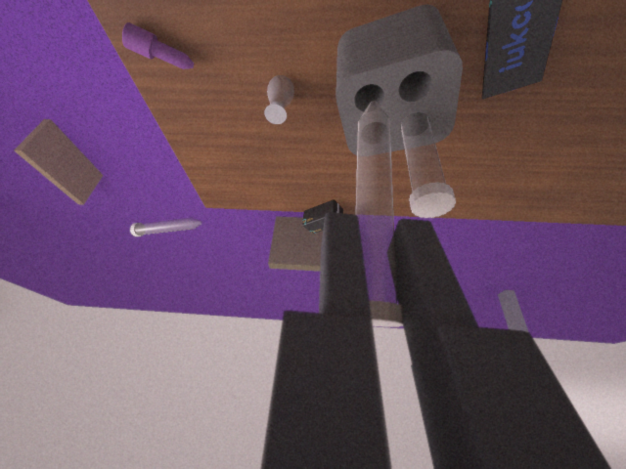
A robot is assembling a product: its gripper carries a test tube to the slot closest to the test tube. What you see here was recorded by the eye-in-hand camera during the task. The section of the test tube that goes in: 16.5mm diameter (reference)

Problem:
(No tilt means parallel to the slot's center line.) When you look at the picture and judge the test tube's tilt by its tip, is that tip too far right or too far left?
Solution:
The tip is too far right.

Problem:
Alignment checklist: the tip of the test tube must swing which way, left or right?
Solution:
left

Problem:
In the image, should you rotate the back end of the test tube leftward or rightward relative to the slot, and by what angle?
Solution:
Rightward, 3.5°

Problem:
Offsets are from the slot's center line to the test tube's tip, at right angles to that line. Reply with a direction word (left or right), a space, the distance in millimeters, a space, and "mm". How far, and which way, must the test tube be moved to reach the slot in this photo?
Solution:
left 2 mm

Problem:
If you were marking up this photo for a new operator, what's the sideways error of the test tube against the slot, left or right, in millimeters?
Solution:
Right, 2 mm

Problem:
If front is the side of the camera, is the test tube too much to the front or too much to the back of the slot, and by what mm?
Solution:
Too much to the front, 3 mm.

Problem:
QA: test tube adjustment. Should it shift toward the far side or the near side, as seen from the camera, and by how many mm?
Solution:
Far side, 3 mm

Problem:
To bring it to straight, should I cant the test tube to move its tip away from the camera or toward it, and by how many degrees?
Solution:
Tip away from the camera, 7.5°

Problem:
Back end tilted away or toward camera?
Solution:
away

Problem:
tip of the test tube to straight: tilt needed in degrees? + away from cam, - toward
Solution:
+7.5°
